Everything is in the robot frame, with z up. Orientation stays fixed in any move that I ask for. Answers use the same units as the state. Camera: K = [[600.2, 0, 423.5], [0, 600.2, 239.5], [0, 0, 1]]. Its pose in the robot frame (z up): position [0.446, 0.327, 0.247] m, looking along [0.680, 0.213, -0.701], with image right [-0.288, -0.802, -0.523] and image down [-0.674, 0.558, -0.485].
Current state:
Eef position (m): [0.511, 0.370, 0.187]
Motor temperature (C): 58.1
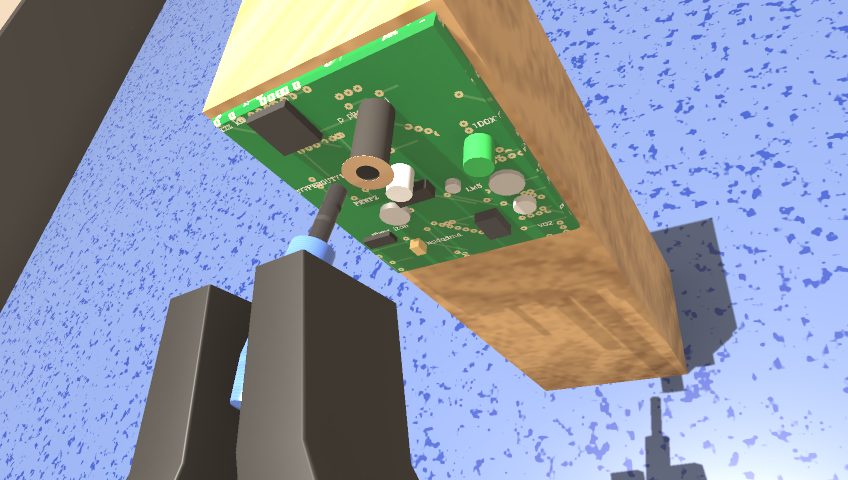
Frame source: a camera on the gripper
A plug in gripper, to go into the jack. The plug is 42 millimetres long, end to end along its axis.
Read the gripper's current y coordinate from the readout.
0.370 m
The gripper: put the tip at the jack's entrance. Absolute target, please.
[0.510, 0.364, 0.187]
